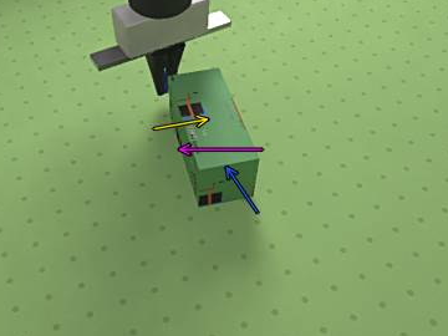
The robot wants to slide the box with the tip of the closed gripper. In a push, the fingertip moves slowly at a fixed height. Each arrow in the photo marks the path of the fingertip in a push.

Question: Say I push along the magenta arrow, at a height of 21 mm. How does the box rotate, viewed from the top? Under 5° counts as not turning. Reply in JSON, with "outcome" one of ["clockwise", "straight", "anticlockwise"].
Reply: {"outcome": "clockwise"}

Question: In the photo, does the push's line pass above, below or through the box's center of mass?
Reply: Below it

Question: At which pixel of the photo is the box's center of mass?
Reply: (209, 134)

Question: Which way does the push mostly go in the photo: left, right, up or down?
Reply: left

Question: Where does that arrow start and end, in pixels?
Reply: From (261, 149) to (180, 149)
